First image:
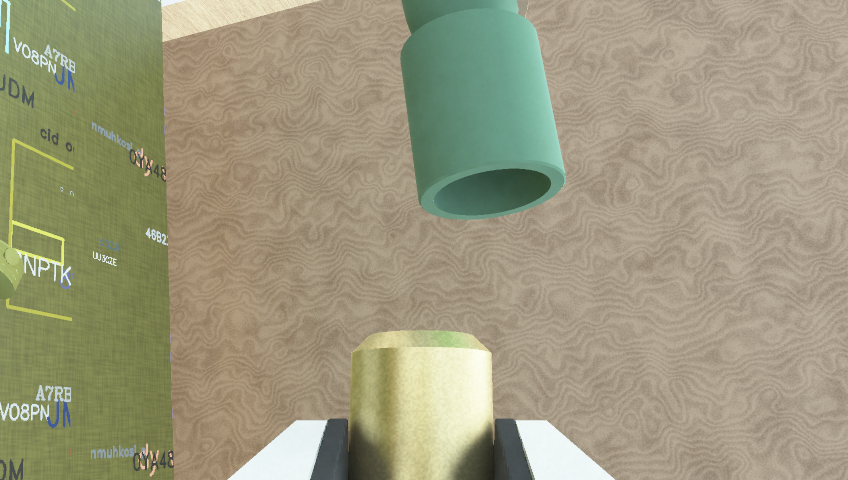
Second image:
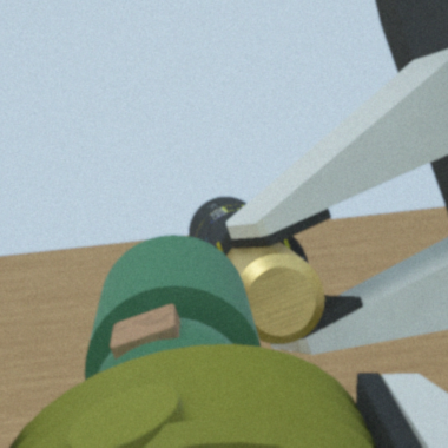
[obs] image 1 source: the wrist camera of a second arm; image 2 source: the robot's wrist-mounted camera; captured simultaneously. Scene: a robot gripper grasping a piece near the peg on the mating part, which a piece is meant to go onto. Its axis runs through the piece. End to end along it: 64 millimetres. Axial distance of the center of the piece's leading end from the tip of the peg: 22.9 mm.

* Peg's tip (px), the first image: (421,336)
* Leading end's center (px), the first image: (492,193)
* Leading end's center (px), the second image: (173,305)
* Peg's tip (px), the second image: (281,301)
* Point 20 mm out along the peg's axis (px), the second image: (301,326)
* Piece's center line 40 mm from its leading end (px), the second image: (175,436)
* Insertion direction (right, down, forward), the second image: [-0.02, -0.03, 1.00]
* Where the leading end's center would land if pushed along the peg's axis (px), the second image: (169,279)
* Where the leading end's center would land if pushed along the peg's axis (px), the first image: (496,351)
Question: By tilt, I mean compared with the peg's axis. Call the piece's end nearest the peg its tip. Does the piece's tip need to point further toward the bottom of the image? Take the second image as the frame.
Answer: Yes
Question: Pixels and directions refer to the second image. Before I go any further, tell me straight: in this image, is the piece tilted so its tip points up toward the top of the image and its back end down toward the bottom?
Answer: Yes
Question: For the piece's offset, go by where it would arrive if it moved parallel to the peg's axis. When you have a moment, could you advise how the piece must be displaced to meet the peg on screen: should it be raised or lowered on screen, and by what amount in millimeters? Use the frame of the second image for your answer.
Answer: Lowered, 3.9 mm
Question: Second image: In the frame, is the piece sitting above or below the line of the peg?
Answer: Above
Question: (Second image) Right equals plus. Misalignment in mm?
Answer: -19.4 mm
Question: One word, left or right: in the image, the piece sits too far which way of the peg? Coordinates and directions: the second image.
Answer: left
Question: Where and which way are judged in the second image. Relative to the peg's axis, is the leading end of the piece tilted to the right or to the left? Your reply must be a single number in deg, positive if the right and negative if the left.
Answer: +2
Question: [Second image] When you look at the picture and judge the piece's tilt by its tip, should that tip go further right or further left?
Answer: The tip should go further left.
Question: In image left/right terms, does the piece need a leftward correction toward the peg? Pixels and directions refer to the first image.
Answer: Yes
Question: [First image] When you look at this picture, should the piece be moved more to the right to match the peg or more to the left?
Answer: left
